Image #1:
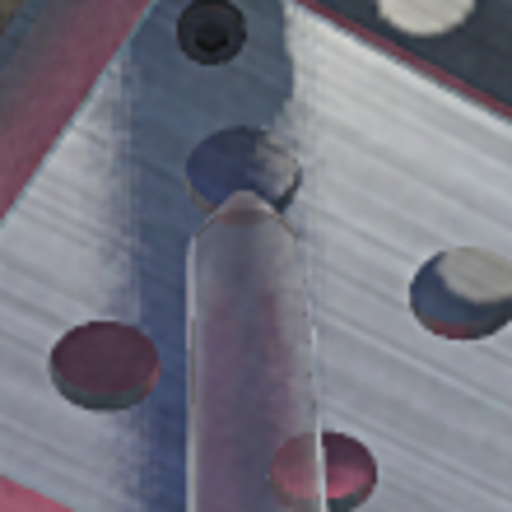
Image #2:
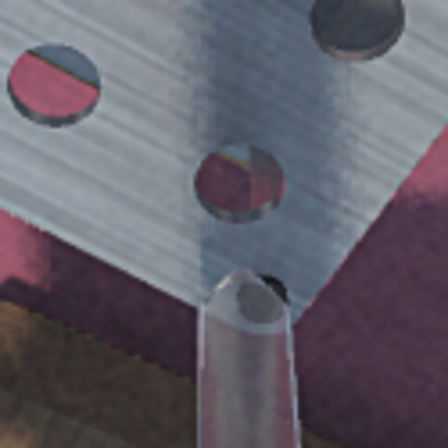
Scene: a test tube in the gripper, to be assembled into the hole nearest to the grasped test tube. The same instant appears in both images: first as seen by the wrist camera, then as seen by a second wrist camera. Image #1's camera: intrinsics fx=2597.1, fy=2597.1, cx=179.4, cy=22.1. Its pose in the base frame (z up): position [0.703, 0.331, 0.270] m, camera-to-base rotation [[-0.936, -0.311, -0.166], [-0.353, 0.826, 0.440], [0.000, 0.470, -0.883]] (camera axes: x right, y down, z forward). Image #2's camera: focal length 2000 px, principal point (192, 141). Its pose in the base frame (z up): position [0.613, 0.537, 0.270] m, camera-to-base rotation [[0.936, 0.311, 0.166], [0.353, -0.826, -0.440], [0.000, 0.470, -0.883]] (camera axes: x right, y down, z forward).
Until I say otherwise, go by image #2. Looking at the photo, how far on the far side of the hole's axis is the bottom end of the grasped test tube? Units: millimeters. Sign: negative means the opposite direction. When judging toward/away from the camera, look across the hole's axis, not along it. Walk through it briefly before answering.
Image #2: tip at (242, 277), hole at (239, 184)
Image #1: tip at (244, 202), hole at (242, 176)
Let g be the gap along the axis, d the offset away from image #2's camera, and s the offset to the right in image #2
s ≈ -0.2 mm
In image #2 it looks 9.9 mm out along the axis: 0.49 g + 0.87 d = 9.9
In image #1 it looks 2.0 mm out along the axis: 0.52 g - 0.85 d = 2.0
Solving: g = 11.7 mm, d = 4.8 mm
Answer: +4.8

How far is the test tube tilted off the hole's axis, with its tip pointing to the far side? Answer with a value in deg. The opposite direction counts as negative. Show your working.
If it were straight, the test tube would be seen about 32° from end-on
It's seen about 32° from end-on
Its tail end leans 32 - 32 = 0°
Answer: 0
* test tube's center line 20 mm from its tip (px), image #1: (250, 343)
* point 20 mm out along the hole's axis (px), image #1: (247, 308)
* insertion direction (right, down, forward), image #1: [0.00, -0.47, 0.88]
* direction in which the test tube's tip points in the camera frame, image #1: [0.00, -0.47, 0.88]
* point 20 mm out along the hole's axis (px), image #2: (243, 280)
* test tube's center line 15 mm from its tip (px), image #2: (245, 356)
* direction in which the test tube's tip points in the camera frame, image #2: [0.00, -0.47, 0.88]
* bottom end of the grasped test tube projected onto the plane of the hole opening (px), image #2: (239, 221)
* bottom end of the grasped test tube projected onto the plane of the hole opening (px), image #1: (241, 129)
